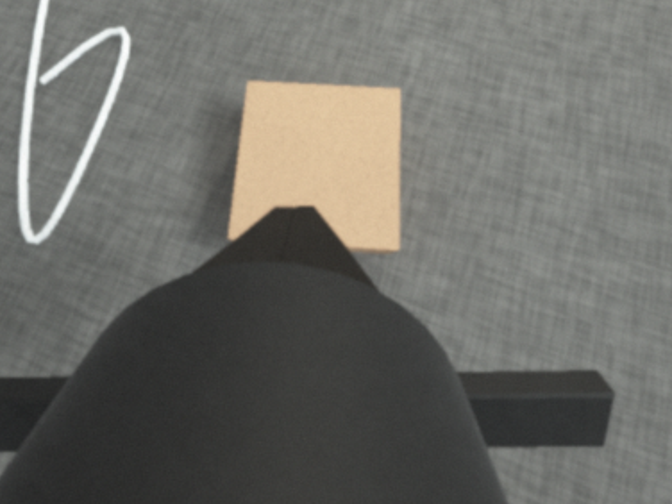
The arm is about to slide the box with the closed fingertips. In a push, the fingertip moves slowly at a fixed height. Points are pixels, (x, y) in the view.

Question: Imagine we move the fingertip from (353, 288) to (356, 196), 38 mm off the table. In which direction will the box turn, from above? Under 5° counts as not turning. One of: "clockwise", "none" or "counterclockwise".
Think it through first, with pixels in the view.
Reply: In the view, it goes mostly up.
The center of mass is at (318, 168). Projected to the push's height, it's at (318, 162).
The push's line passes right of the center of mass.
Pushing up, right of the center of mass, turns it counterclockwise.
Answer: counterclockwise
